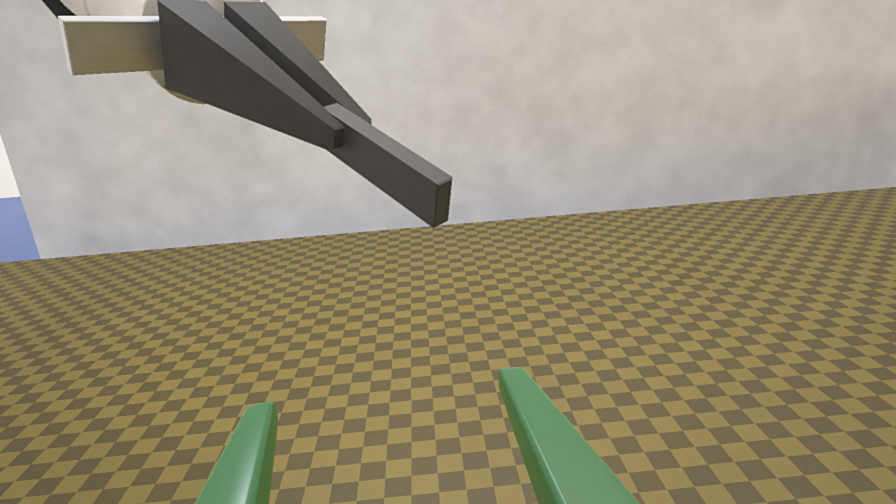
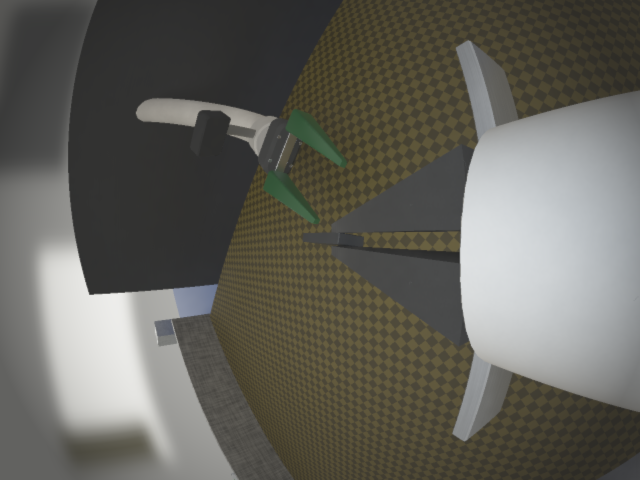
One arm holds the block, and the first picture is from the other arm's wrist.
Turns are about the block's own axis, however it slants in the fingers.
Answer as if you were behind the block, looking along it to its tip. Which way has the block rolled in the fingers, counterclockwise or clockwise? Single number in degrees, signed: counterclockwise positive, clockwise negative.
-9
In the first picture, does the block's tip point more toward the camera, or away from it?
toward
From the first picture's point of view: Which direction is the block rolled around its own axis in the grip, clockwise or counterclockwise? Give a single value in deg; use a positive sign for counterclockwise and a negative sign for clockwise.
9
